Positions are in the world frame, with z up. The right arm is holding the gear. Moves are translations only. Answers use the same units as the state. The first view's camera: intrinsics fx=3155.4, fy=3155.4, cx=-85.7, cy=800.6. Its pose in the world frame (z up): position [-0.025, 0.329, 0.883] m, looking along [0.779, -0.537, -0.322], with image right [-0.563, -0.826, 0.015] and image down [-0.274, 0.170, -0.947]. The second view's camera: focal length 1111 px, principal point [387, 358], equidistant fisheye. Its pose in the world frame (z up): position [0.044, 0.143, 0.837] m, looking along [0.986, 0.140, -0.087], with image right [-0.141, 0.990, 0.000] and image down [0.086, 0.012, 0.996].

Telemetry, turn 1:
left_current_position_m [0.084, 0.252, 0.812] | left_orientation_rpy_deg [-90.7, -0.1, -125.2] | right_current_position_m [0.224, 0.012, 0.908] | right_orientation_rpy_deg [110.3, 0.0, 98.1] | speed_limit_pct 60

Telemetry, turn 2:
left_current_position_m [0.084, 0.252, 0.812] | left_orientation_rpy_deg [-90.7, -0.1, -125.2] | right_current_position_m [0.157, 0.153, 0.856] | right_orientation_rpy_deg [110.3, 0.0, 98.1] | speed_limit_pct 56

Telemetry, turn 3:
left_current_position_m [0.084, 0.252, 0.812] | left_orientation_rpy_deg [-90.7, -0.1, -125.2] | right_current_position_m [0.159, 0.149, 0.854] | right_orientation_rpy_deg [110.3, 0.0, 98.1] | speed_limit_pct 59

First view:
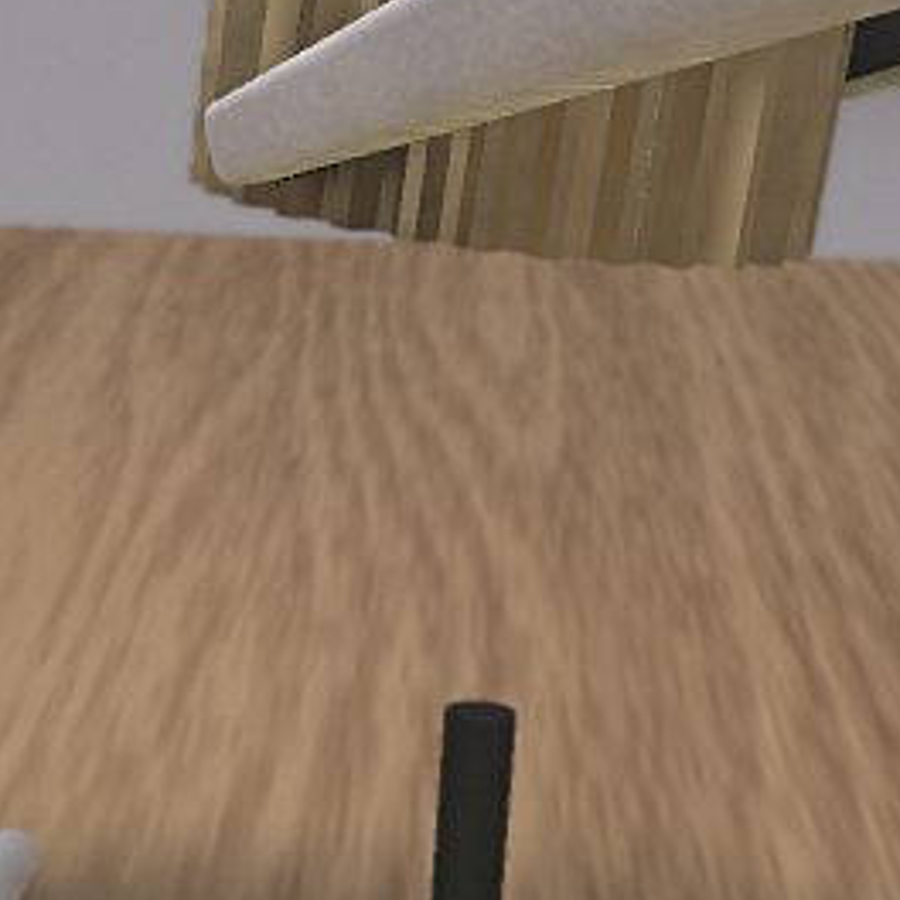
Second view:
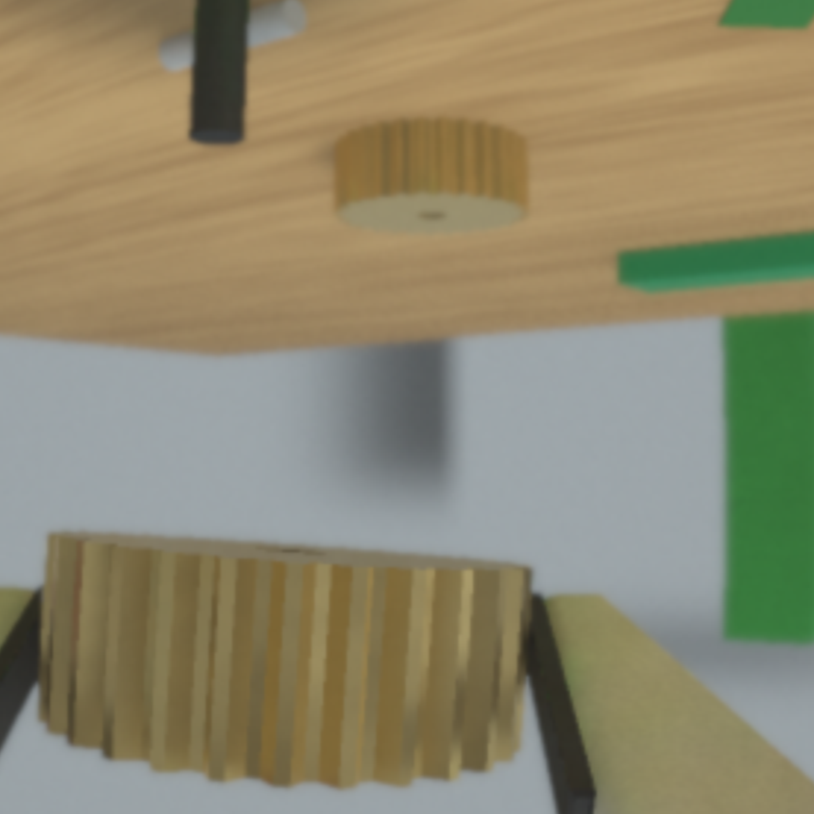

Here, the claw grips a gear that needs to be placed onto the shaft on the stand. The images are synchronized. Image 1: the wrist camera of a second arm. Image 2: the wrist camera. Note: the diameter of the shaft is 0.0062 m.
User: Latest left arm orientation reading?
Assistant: [-90.7, -0.1, -125.2]
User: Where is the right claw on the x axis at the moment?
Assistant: 0.159 m
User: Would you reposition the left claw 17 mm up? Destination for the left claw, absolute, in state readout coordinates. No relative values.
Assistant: [0.084, 0.252, 0.829]
